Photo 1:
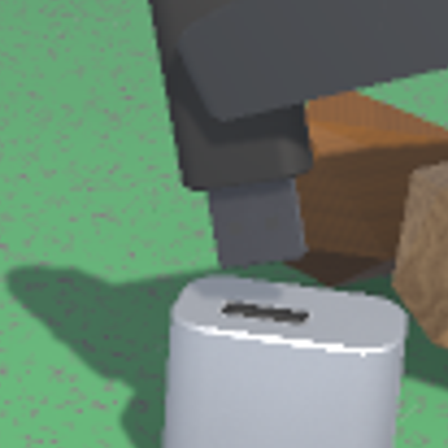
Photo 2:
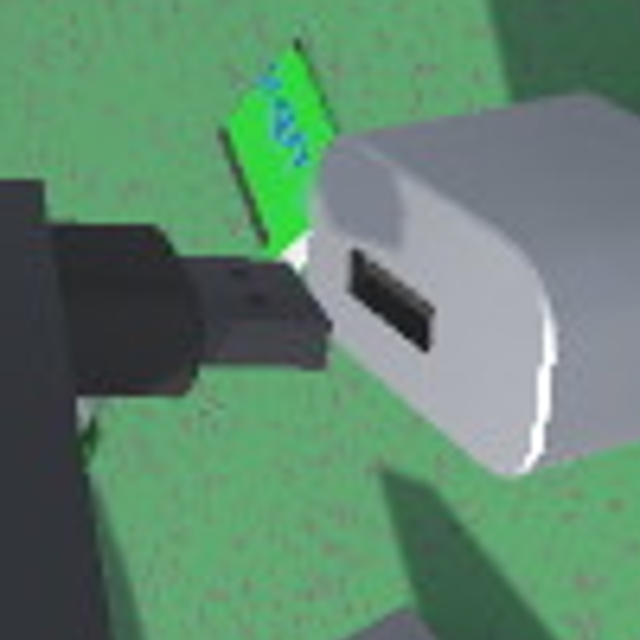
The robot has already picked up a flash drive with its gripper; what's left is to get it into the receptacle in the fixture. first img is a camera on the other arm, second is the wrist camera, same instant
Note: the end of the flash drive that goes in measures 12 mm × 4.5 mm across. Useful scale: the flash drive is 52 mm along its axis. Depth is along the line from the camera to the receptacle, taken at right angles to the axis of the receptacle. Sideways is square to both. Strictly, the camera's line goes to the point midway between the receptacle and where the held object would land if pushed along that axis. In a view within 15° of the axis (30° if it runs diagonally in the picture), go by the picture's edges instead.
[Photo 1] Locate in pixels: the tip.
(263, 260)
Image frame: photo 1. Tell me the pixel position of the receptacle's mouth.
(265, 313)
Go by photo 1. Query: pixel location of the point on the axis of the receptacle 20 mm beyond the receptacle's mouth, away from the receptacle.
(276, 181)
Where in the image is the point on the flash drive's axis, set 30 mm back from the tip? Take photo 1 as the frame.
(226, 51)
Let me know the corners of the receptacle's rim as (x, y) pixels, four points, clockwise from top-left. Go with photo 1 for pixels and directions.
(226, 301), (310, 312), (305, 325), (220, 313)
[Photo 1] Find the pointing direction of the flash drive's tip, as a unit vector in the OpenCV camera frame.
[0.16, 0.96, 0.25]
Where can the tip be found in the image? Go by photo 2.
(306, 312)
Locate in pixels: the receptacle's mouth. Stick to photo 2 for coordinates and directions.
(389, 299)
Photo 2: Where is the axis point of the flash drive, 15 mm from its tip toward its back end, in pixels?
(139, 307)
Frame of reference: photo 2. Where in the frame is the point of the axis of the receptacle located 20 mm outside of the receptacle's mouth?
(192, 344)
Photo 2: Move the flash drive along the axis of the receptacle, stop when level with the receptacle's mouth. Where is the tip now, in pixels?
(383, 295)
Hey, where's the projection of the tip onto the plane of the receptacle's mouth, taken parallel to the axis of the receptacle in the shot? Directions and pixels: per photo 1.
(259, 312)
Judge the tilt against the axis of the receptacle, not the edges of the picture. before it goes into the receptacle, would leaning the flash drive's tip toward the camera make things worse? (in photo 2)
yes
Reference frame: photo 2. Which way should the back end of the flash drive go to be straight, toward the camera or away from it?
Toward the camera, by 9.5°.
